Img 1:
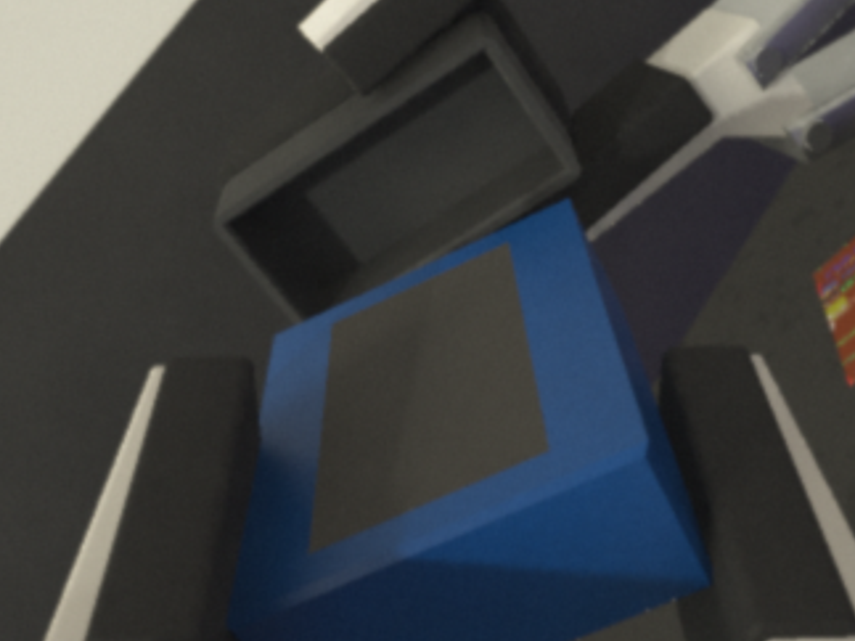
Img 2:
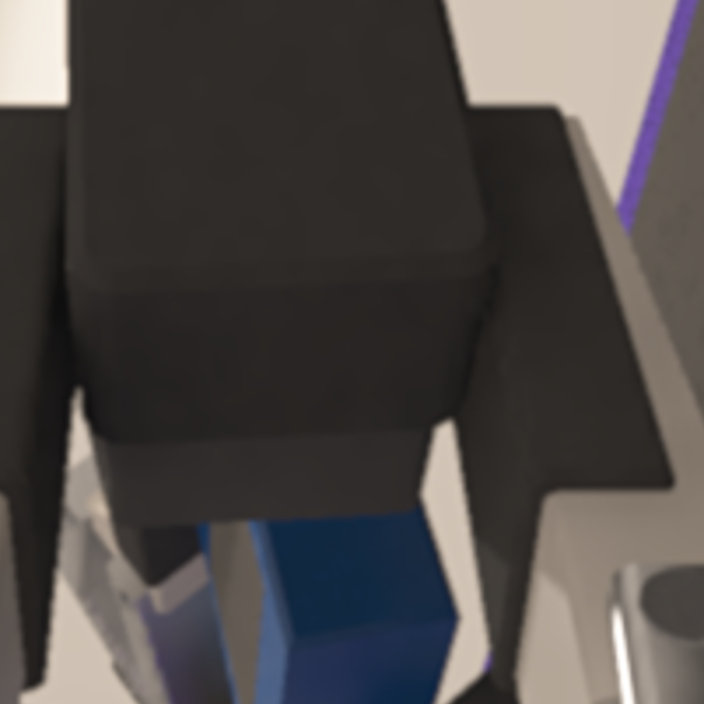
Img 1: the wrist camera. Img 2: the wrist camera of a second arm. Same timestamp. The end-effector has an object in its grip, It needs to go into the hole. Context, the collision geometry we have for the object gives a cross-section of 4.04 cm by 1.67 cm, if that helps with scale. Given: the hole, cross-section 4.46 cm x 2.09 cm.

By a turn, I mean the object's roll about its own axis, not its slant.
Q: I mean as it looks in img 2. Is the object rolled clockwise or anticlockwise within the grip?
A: clockwise

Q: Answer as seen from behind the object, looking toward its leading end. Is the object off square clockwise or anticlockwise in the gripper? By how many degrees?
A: 26° anticlockwise
